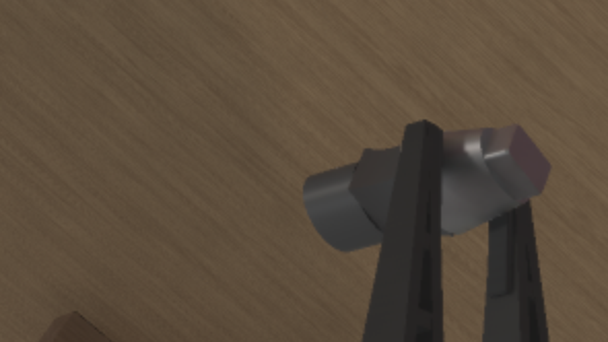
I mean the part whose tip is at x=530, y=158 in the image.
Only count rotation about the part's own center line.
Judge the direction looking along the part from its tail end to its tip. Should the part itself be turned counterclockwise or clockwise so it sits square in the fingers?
Clockwise
